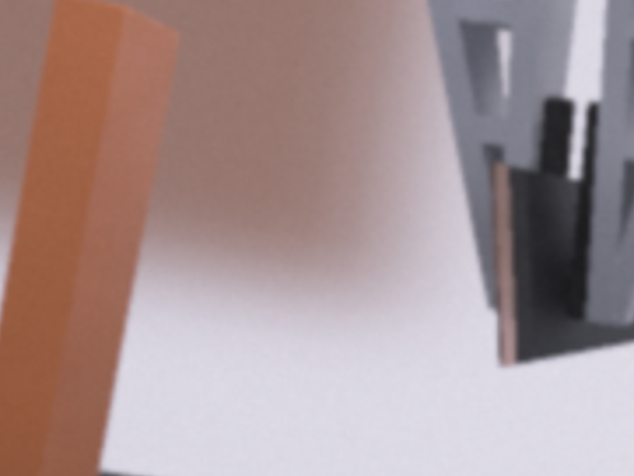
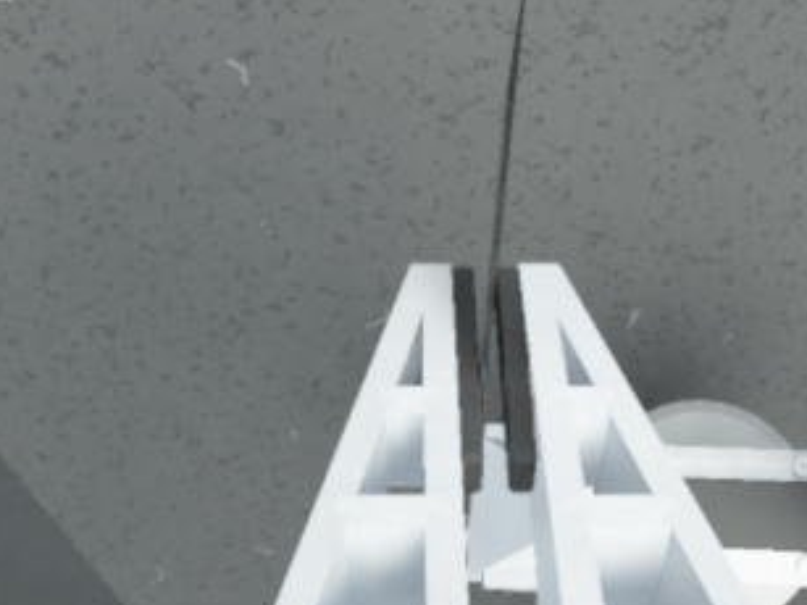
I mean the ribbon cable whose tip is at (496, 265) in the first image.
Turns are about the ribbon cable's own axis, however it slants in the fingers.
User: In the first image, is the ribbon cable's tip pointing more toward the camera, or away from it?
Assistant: toward

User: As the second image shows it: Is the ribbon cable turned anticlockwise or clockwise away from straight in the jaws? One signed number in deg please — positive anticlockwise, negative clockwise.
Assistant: -9

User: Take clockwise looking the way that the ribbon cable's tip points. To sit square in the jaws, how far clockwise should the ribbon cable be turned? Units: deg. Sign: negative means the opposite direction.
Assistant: -9

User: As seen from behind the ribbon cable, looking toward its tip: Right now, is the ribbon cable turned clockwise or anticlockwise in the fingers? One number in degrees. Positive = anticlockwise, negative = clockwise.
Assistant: -9
